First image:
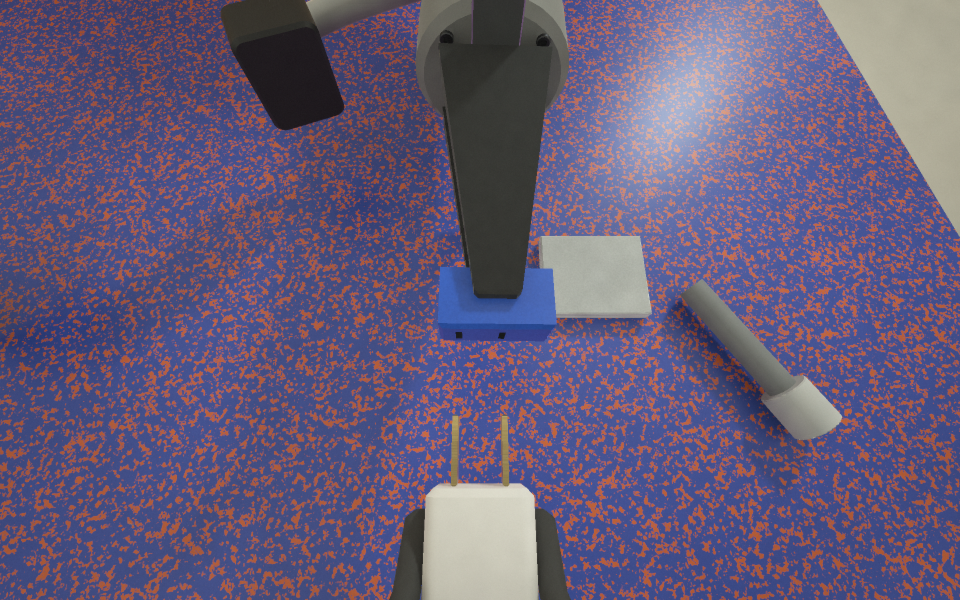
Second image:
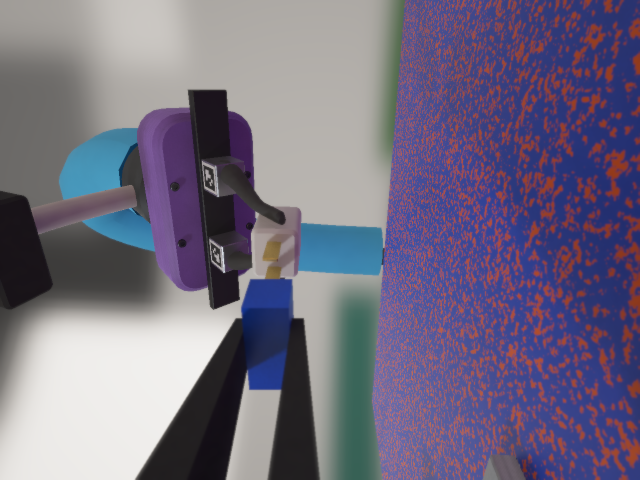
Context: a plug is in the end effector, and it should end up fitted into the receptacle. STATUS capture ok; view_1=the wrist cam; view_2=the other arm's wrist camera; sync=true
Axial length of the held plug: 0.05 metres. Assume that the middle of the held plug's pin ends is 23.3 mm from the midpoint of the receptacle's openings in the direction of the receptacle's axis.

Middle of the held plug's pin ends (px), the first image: [479, 415]
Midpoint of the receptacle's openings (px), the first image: [480, 335]
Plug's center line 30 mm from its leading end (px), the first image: [479, 546]
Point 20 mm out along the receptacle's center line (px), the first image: [480, 404]
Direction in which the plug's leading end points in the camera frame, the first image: [0.00, -0.93, 0.37]
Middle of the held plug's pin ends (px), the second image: [270, 273]
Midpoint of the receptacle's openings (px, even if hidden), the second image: [274, 306]
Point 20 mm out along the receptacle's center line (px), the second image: [279, 278]
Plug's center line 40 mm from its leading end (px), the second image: [279, 234]
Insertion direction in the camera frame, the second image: [0.00, 0.42, -0.91]
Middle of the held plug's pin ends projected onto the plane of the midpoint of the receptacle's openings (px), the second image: [262, 305]
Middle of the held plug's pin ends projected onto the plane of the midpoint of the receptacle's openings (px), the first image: [479, 331]
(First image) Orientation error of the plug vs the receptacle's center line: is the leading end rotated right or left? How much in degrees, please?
0°
